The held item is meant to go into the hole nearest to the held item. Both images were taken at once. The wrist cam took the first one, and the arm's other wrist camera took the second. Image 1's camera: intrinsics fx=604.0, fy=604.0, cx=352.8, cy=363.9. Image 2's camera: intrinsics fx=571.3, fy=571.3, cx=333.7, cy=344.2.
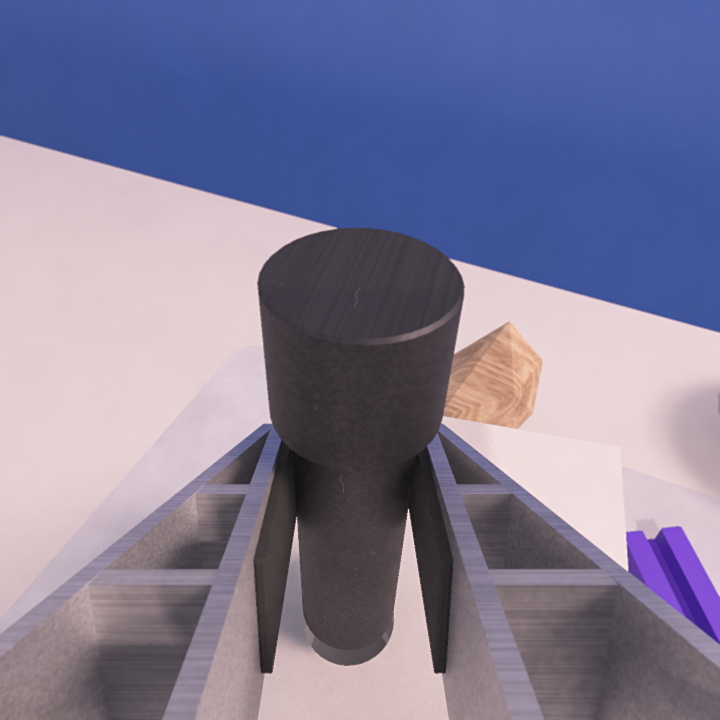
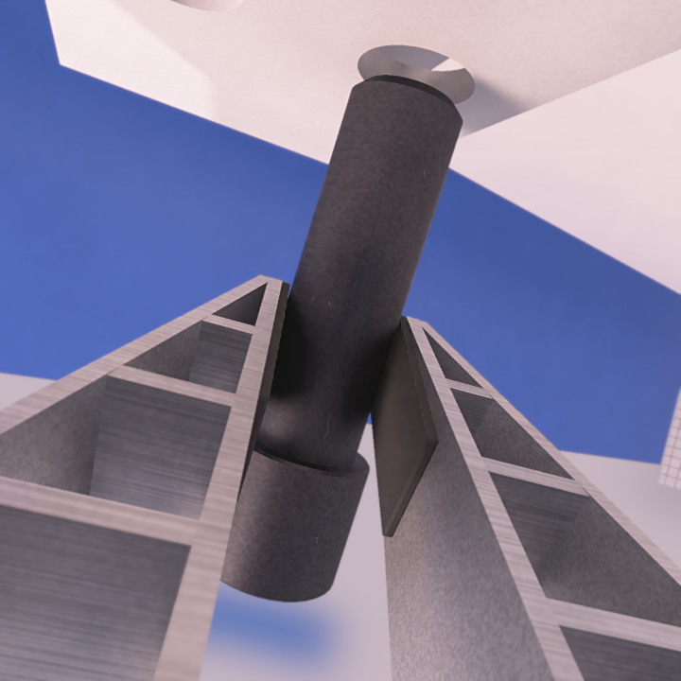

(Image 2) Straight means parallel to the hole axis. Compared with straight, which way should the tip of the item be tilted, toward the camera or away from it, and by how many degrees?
Away from the camera, 4°
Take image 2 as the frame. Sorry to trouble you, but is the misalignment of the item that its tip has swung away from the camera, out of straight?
No
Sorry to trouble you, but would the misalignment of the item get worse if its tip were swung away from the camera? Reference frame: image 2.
No
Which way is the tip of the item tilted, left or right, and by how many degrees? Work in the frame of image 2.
Right, 4 degrees
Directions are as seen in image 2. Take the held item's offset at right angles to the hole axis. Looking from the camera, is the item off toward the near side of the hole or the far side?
Far side
